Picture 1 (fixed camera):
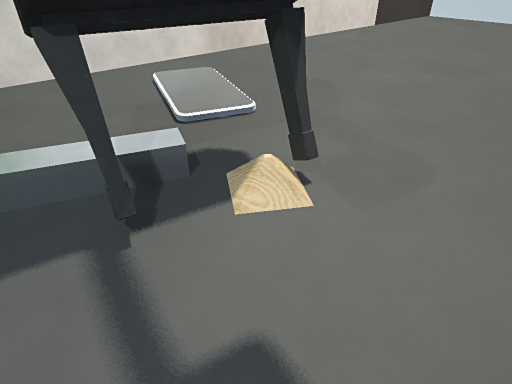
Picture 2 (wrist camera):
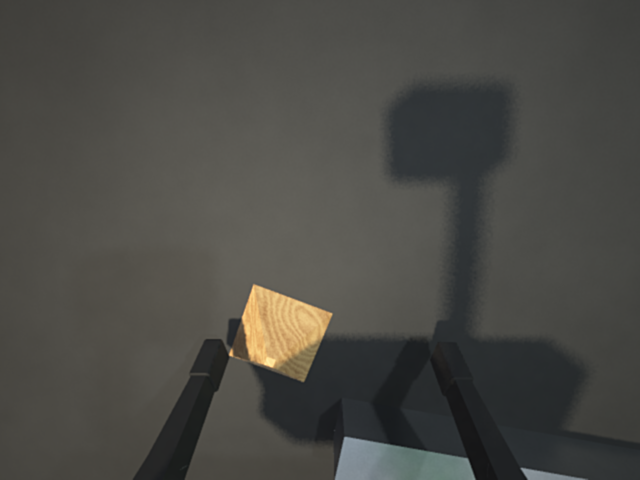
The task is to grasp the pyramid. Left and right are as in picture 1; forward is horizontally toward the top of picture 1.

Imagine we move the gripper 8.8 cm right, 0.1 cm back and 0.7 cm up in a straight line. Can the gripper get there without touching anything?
Yes
